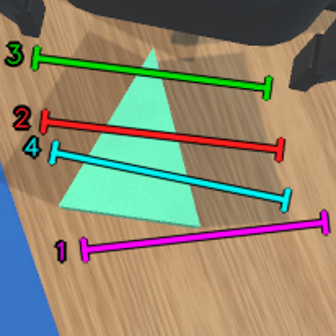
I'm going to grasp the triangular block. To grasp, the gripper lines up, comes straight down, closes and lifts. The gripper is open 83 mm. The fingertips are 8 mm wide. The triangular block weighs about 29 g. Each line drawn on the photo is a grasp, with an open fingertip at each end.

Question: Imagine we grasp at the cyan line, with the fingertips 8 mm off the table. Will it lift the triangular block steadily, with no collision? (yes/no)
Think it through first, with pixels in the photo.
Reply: Open fingertips: (54, 152) and (286, 200)
Way in: clear.
The fingers overlap it by 16 mm from their tips.
Width at the pads: 37 mm
Once gripped, the pads press on it about 20° from head-on.
Weight: about 29 g
Center of mass: (136, 162), 2 mm horizontally from the middle of where it's gripped
The pads can hold that.
Answer: yes
